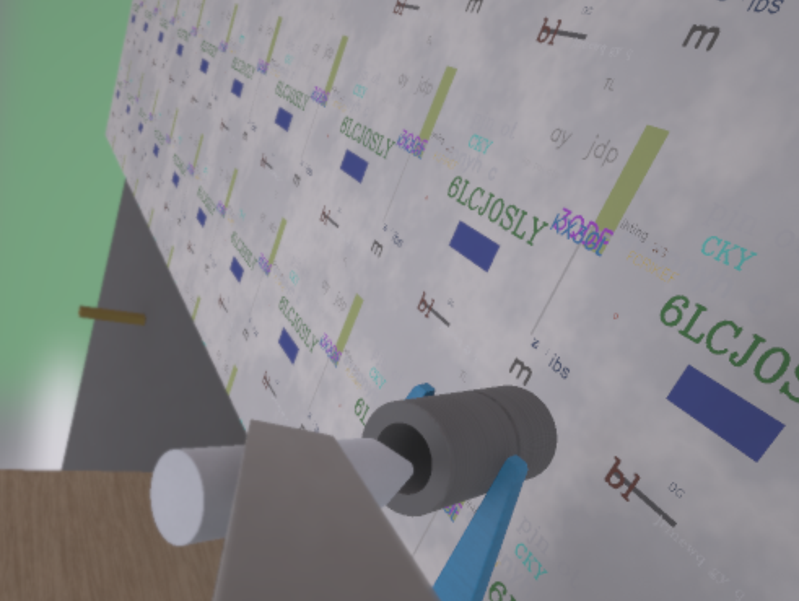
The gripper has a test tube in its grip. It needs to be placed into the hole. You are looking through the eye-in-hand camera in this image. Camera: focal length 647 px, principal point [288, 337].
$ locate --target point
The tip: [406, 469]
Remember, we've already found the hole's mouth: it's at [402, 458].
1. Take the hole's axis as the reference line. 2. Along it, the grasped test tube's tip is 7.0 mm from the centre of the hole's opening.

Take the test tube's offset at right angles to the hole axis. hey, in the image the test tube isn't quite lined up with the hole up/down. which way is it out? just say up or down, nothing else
down

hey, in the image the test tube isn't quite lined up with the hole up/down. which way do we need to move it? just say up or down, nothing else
up

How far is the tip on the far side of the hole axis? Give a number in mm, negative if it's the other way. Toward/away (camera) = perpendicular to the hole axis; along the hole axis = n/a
-6.2

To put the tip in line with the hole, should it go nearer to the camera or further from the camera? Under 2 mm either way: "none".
further

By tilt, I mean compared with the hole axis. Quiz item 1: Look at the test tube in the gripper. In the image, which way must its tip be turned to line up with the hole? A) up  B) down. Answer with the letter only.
A

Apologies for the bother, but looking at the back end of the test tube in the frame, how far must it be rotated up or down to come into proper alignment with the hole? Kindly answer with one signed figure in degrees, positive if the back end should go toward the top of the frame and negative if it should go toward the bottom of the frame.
-4°

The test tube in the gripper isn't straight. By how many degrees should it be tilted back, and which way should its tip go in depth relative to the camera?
3°, tip toward the camera

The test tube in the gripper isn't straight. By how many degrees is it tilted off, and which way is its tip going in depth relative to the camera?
3°, tip away from the camera
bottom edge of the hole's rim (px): [412, 494]
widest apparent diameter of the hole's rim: 74 px
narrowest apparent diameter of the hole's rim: 55 px
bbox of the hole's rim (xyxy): [375, 422, 432, 494]
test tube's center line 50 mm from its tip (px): [252, 487]
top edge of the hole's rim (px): [392, 423]
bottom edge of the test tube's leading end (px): [408, 477]
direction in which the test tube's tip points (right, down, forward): [0.73, 0.07, 0.69]
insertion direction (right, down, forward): [0.75, -0.03, 0.66]
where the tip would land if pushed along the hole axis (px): [423, 464]
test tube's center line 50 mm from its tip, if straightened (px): [247, 509]
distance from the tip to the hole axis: 6.8 mm
